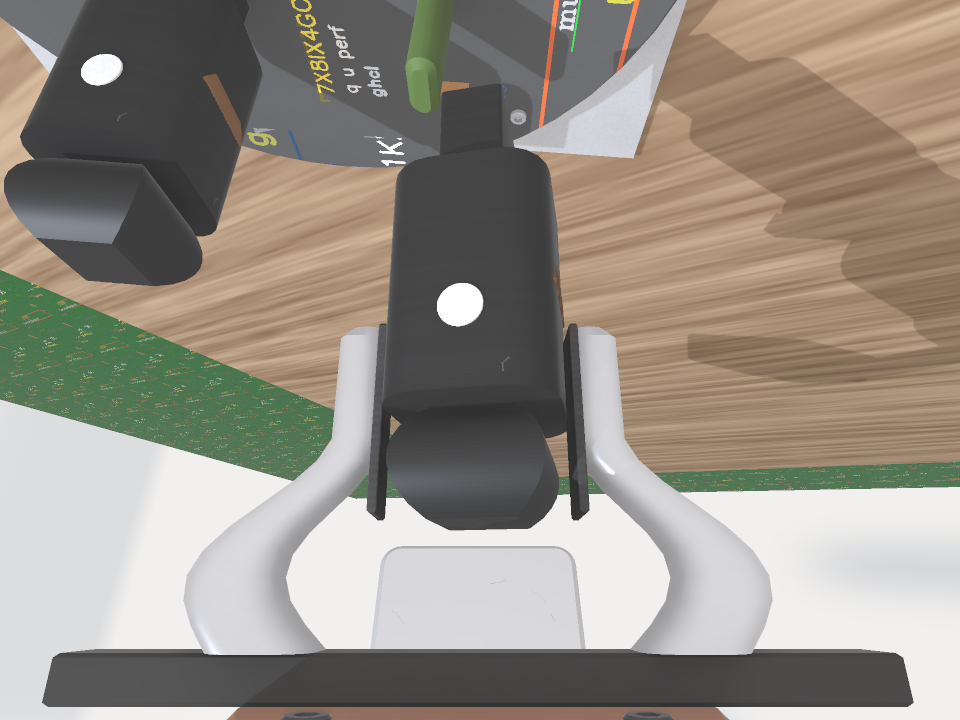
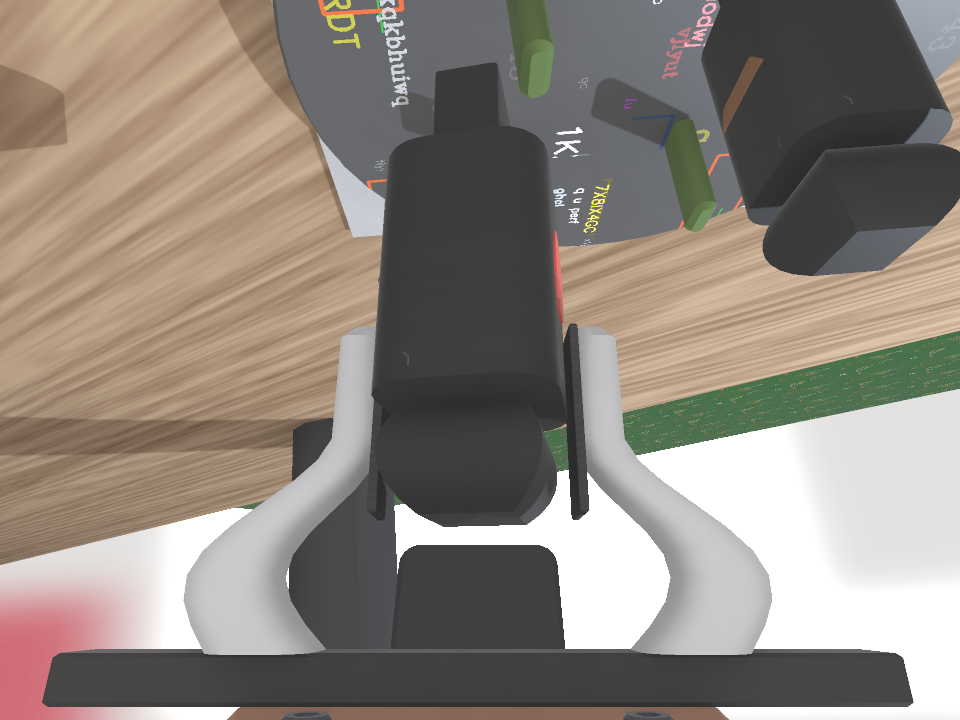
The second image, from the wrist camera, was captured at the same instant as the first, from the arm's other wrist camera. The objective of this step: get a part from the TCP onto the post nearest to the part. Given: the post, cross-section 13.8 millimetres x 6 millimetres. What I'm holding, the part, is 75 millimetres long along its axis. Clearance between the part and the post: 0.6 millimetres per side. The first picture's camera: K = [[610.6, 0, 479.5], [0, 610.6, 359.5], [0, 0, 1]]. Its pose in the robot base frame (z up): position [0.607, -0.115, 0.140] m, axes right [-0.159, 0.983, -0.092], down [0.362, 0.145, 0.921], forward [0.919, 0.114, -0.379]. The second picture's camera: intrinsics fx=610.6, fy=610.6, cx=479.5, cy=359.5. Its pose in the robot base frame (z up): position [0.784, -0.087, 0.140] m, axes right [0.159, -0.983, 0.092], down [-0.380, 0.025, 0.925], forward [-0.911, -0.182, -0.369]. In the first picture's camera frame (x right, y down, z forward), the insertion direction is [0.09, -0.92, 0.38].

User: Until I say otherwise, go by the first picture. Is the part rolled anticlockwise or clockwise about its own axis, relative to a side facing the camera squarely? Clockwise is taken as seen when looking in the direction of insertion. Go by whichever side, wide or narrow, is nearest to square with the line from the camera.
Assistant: anticlockwise

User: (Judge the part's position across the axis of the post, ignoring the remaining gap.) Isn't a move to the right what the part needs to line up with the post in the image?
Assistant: No

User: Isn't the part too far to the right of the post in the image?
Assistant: Yes

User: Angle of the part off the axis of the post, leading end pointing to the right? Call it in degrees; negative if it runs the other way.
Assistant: -5

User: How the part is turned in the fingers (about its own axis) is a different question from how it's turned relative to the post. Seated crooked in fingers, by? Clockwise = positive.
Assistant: -11°

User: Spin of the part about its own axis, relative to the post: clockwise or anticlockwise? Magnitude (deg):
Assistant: anticlockwise, 11°

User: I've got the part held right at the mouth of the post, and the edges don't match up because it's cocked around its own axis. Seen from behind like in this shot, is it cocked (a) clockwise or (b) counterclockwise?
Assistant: b

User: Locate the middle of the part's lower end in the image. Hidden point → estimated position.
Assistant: (480, 124)

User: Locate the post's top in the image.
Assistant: (421, 92)

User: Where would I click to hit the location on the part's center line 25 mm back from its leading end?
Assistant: (480, 234)

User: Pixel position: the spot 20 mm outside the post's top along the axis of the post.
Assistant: (407, 174)

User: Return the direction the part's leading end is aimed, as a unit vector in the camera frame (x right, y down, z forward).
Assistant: [0.00, -0.93, 0.38]

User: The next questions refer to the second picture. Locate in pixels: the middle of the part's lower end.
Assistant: (476, 106)

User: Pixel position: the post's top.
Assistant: (537, 76)

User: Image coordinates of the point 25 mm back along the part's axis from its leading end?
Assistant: (476, 219)

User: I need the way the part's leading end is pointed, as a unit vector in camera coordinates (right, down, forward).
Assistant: [0.00, -0.93, 0.38]

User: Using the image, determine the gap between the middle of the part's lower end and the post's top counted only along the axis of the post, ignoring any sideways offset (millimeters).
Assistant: 7 mm

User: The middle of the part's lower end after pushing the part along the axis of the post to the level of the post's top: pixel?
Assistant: (473, 79)

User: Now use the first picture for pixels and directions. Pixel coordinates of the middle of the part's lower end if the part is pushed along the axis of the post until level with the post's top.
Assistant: (483, 97)

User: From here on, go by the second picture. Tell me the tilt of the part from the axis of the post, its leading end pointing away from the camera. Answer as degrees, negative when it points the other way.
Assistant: 1

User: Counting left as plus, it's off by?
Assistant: 12 mm

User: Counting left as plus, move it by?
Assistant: -12 mm

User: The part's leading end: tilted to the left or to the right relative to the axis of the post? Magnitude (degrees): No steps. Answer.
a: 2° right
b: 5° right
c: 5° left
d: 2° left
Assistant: b
